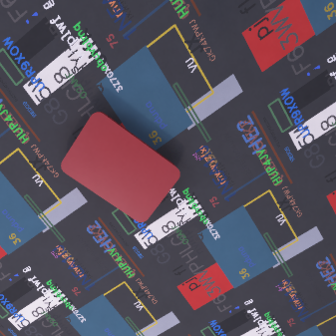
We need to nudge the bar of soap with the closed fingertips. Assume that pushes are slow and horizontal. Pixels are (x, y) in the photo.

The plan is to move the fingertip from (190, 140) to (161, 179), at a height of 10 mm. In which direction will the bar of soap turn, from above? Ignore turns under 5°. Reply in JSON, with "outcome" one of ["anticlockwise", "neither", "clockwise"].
{"outcome": "clockwise"}
